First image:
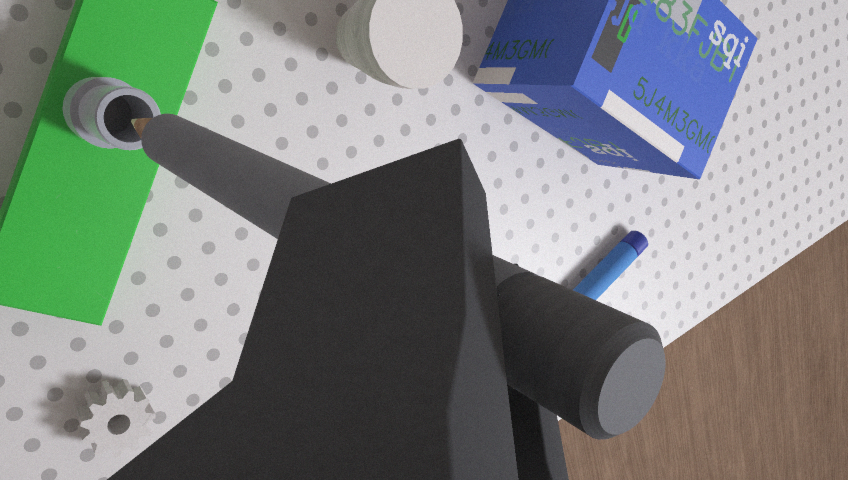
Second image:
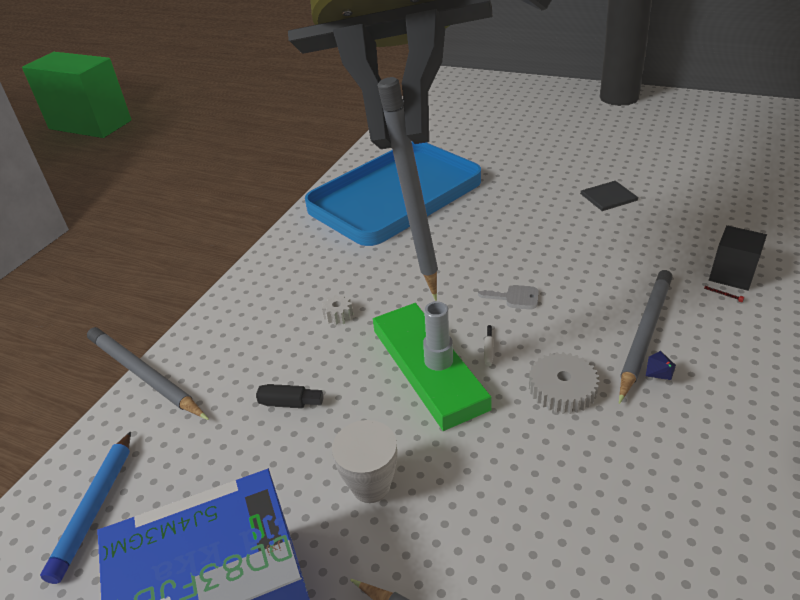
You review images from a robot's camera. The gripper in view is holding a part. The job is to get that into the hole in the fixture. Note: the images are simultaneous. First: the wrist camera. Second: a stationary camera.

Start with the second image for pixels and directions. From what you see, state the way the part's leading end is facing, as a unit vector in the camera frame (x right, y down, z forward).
[0.20, 0.75, 0.63]
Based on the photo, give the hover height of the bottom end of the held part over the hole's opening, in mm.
6.4 mm
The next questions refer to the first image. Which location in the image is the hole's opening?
(129, 118)
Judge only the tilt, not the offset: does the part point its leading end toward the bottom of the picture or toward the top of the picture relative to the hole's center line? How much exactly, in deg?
up, 6°
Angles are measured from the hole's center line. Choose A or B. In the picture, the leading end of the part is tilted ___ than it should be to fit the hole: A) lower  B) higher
B
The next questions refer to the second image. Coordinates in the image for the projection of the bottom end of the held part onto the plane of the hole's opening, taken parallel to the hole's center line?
(436, 308)
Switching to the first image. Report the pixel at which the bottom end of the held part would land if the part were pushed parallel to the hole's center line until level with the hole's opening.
(128, 119)
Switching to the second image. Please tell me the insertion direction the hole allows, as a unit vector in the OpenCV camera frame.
[0.07, 0.77, 0.64]
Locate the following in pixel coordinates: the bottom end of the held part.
(435, 300)
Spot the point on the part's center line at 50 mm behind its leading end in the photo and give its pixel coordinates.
(421, 233)
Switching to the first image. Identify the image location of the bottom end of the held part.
(133, 121)
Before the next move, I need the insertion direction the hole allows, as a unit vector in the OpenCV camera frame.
[-0.53, -0.19, 0.82]
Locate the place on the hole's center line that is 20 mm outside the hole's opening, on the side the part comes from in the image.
(147, 123)
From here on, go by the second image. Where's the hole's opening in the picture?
(436, 308)
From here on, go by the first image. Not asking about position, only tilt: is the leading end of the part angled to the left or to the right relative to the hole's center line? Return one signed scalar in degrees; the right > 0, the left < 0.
-5
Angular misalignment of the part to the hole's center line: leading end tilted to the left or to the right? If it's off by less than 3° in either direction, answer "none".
left
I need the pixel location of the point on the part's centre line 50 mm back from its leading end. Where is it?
(216, 165)
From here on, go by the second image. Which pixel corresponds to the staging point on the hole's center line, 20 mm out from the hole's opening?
(435, 283)
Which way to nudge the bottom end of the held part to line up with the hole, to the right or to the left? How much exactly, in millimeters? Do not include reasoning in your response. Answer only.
0.0 mm
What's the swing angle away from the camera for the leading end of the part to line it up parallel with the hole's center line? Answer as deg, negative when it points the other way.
0
